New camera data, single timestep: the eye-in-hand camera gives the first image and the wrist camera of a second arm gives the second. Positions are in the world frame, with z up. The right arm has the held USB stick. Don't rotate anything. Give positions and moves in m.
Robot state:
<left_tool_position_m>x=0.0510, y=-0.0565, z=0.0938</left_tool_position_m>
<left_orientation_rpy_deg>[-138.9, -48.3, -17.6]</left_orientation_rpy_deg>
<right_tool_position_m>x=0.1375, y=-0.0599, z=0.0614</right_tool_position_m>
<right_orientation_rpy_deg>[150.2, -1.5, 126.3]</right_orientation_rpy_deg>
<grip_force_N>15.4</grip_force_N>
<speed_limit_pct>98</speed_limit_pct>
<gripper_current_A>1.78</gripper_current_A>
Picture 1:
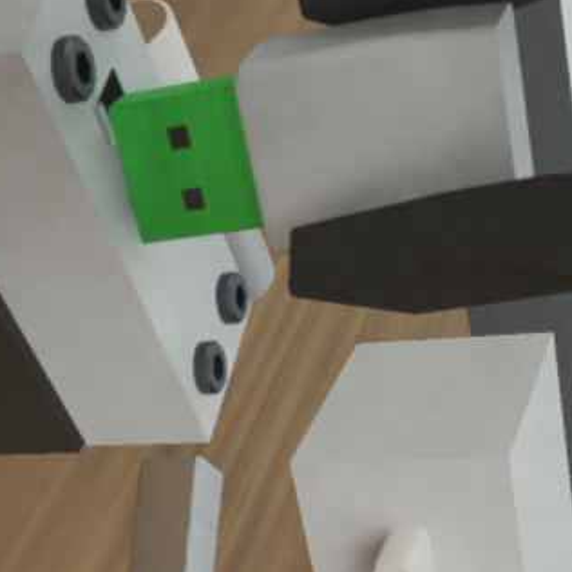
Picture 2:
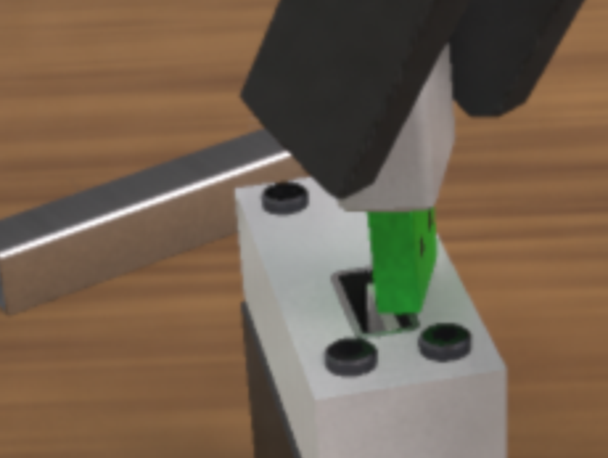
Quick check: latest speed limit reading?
98%
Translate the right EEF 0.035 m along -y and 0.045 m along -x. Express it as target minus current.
x=-0.0450, y=-0.0350, z=0.0000
